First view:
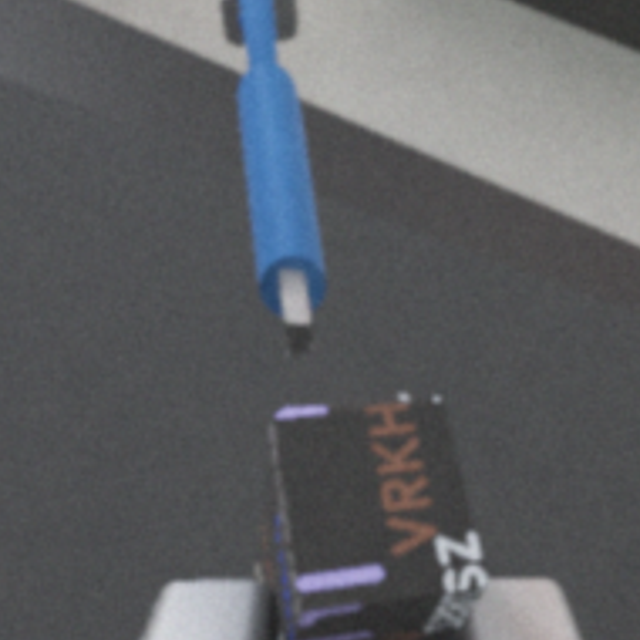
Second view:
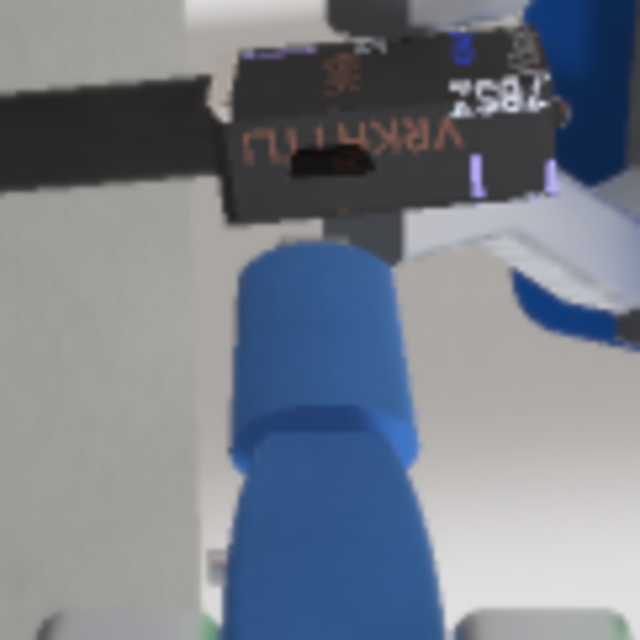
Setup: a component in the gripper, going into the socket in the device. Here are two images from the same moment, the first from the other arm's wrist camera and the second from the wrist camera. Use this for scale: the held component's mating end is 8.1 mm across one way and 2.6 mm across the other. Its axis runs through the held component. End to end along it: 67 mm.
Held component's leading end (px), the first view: [299, 339]
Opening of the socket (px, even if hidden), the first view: [330, 504]
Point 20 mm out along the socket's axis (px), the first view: [300, 323]
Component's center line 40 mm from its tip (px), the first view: [262, 50]
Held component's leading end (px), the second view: [314, 250]
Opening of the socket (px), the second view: [328, 161]
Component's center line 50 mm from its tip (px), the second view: [333, 615]
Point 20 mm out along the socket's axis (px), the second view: [324, 254]
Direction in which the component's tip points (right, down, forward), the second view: [-0.12, -0.39, 0.91]
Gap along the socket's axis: 18.6 mm
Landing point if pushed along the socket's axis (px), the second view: [319, 164]
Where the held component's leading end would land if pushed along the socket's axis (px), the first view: [328, 508]
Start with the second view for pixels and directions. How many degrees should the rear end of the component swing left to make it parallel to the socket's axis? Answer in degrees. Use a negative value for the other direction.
3
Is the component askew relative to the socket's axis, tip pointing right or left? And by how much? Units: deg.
Left, 3 degrees
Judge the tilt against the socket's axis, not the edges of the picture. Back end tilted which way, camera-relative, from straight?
Toward the camera.
